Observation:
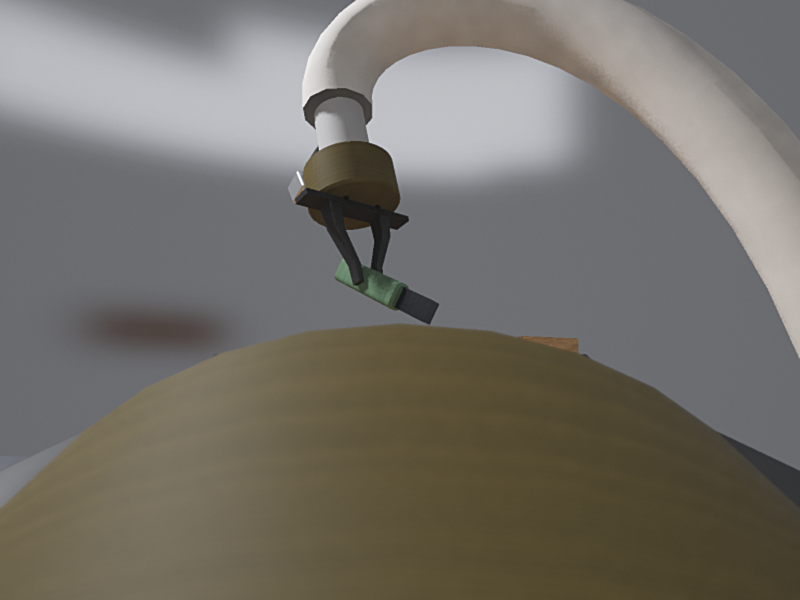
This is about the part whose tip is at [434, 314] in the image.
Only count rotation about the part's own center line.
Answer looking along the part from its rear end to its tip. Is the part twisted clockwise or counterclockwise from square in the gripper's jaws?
counterclockwise
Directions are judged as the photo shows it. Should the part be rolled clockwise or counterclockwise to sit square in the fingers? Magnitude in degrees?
12° counterclockwise
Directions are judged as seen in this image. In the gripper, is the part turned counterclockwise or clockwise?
clockwise
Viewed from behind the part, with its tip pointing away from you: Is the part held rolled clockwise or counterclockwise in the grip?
counterclockwise
